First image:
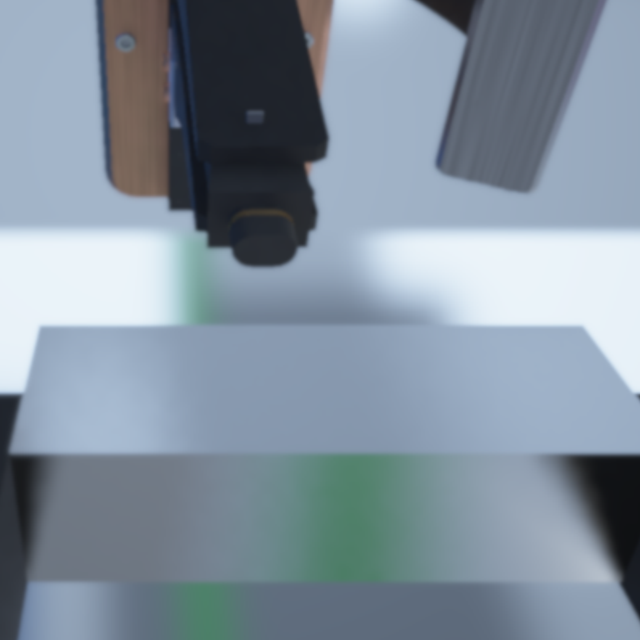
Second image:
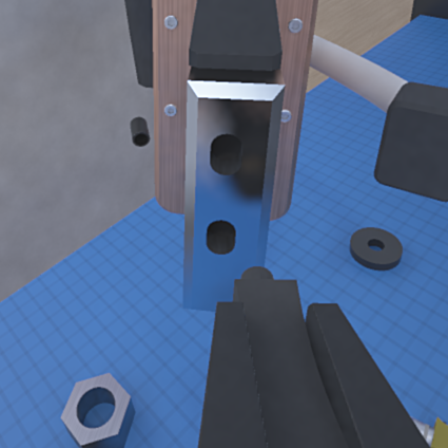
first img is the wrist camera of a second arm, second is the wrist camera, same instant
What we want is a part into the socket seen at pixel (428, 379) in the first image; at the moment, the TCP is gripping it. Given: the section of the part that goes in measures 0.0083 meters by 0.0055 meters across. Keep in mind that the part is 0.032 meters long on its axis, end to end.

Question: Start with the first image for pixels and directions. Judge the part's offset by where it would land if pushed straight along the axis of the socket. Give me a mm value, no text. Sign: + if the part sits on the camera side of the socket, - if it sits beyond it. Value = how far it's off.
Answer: 11.2
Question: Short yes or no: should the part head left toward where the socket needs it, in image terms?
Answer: No
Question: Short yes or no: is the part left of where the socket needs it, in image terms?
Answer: Yes
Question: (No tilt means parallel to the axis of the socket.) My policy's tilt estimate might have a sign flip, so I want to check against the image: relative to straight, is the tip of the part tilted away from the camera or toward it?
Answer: The tip is tilted away from the camera.
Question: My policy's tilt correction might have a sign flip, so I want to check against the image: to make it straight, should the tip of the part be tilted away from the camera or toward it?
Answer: The tip should be tilted toward the camera.
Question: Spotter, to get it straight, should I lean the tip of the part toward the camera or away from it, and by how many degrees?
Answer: Toward the camera, 7°
